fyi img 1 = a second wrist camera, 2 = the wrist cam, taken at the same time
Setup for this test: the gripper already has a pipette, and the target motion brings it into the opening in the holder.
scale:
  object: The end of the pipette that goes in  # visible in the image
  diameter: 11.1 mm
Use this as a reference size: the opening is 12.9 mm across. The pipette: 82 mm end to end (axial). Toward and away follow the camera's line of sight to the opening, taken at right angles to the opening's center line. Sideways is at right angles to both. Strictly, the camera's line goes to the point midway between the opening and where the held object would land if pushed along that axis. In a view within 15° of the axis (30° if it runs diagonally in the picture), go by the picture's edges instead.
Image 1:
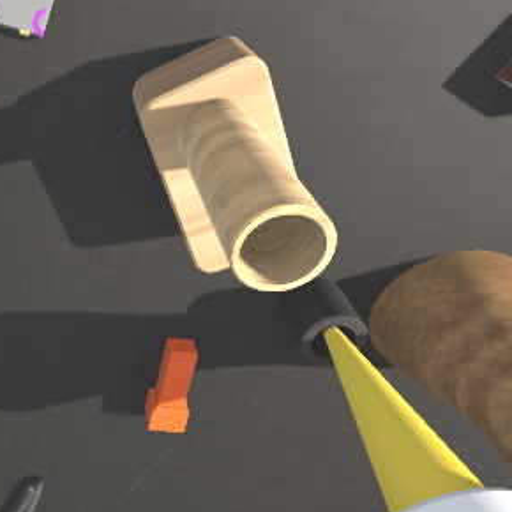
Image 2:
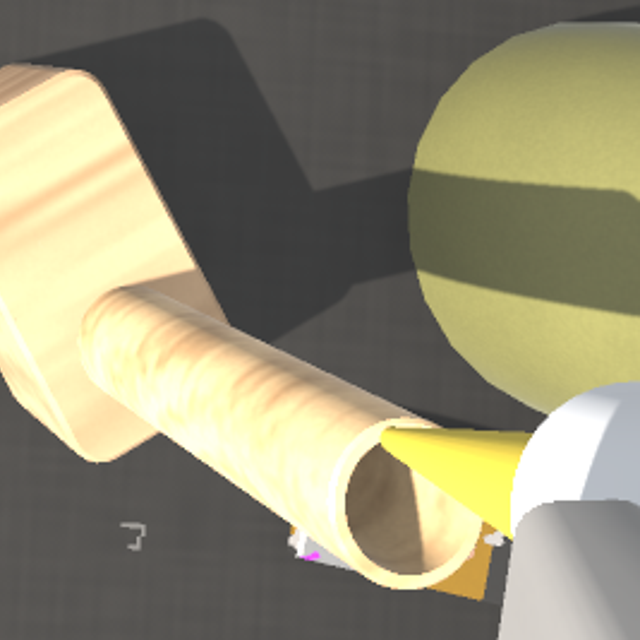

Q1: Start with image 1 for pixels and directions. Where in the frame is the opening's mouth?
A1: (282, 251)

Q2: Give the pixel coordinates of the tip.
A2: (331, 332)

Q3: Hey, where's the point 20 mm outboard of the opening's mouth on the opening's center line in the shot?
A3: (323, 320)

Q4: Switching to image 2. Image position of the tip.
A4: (393, 439)

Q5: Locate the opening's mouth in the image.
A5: (409, 504)

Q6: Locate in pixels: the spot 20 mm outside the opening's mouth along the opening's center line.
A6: (575, 602)

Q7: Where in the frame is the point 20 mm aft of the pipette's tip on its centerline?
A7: (528, 488)

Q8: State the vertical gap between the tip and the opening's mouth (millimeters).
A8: 9.0 mm

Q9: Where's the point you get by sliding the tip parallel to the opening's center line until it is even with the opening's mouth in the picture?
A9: (331, 407)

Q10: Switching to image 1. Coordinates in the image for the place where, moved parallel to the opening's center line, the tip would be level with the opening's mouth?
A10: (313, 301)

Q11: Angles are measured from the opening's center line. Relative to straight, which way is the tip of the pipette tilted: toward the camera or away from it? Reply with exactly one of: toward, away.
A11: toward

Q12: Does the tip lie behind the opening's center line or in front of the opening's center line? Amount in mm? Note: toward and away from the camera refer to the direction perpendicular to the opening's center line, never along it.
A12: behind, 11.7 mm

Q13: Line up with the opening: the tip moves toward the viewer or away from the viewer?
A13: toward
